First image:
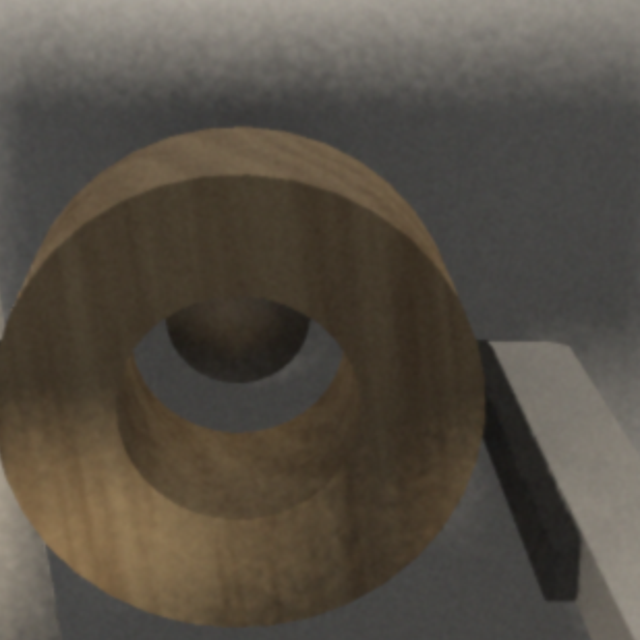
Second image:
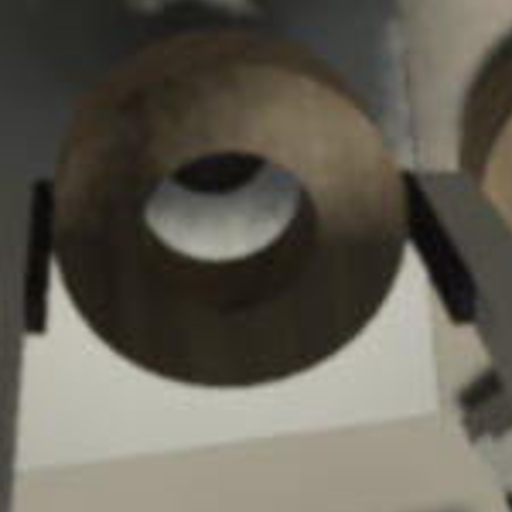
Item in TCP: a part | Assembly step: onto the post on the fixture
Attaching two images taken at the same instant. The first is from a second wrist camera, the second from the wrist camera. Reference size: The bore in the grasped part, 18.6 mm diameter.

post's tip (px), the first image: (237,316)
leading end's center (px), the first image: (238,335)
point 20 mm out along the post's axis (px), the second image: (230,215)
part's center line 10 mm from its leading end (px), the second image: (227,222)
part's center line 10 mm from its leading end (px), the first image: (238,394)
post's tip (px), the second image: (213,142)
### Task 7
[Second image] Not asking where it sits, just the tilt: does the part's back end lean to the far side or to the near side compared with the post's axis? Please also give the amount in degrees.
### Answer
0°
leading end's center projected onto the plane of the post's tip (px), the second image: (212,158)
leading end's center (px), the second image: (219,184)
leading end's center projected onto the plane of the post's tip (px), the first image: (238,296)
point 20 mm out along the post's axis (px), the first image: (237,431)
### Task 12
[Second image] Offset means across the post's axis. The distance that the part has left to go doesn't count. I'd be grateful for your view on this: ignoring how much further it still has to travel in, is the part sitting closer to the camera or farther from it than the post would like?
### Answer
farther
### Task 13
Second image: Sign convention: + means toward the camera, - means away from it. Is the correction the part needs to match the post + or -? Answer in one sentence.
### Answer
The correction is +.
